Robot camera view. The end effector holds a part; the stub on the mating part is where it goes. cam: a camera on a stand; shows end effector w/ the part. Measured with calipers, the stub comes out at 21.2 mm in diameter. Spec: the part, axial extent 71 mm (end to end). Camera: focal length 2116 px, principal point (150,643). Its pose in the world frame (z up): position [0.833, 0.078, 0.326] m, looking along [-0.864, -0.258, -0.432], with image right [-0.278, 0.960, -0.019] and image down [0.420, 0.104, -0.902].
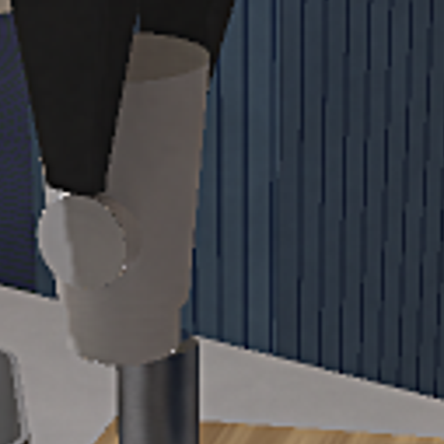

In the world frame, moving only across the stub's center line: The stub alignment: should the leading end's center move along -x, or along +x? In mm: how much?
-x, 14.0 mm
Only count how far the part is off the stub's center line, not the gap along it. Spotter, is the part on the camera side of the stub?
Yes
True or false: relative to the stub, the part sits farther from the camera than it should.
False
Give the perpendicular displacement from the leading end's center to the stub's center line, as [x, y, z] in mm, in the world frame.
[-14.0, 4.5, 0.0]
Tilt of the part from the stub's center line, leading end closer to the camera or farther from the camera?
farther
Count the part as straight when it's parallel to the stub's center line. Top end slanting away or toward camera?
toward
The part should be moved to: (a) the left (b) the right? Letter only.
b
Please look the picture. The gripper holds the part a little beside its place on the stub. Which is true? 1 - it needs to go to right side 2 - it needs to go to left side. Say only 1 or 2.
1
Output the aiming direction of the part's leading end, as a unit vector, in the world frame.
[-0.08, -0.04, -1.00]
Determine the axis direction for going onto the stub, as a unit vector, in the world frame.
[0.00, 0.00, -1.00]
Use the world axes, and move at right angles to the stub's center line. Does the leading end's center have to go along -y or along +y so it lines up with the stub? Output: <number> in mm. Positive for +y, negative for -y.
4.5
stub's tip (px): (156,335)
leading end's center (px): (123,343)
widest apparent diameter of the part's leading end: 111 px
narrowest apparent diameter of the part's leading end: 44 px
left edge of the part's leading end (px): (68,344)
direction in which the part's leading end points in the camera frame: [0.01, 0.86, 0.51]
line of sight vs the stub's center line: 73 degrees
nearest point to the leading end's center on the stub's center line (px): (156,328)
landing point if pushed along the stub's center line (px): (124,350)
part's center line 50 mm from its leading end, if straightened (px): (118,142)
